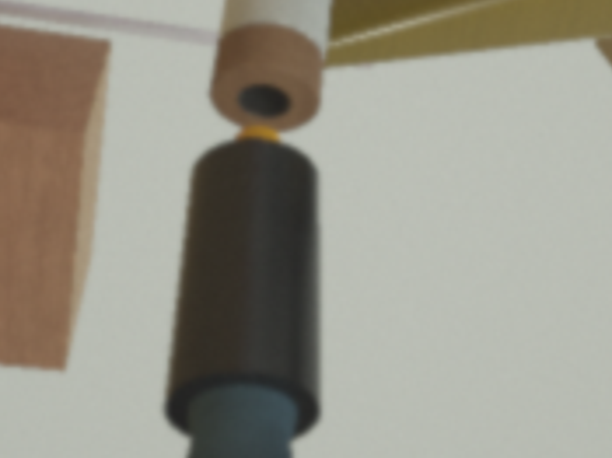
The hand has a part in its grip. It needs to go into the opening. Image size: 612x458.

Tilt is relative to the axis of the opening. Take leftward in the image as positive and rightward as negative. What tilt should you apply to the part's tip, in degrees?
-3°

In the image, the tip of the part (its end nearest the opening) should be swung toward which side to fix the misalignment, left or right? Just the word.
right

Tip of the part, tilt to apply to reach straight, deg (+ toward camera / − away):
8°

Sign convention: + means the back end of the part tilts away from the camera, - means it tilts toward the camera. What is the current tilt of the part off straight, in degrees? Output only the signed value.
-8

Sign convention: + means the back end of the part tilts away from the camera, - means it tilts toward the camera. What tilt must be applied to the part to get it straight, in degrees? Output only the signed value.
+8

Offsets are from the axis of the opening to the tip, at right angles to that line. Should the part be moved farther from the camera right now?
Yes
